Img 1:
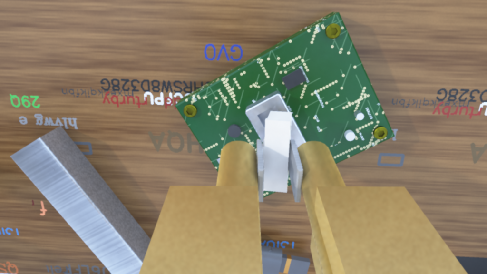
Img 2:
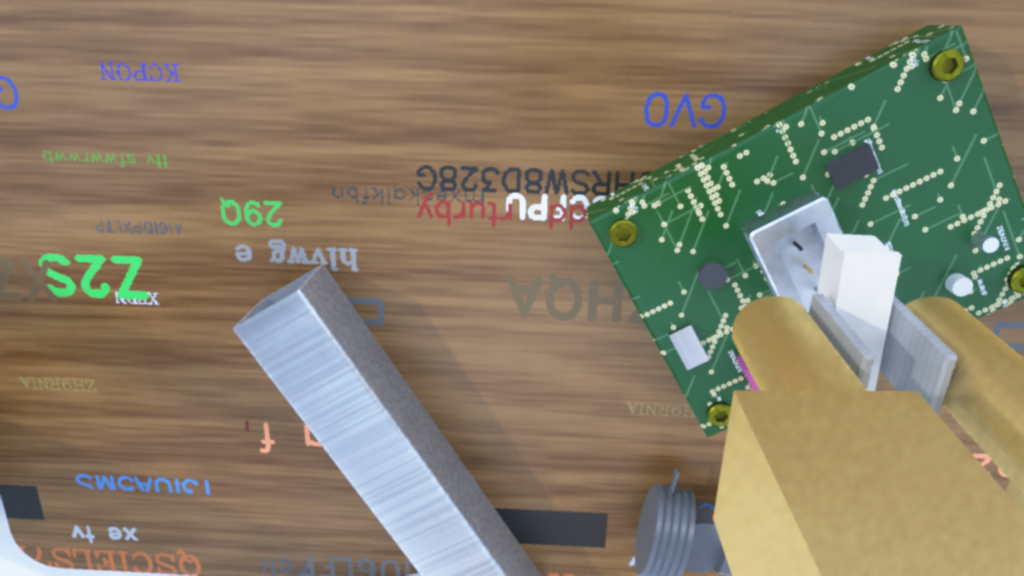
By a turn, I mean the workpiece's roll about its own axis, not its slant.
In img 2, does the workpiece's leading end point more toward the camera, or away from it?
Away
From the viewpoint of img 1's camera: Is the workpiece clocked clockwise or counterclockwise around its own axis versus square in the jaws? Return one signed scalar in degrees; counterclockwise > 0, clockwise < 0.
0
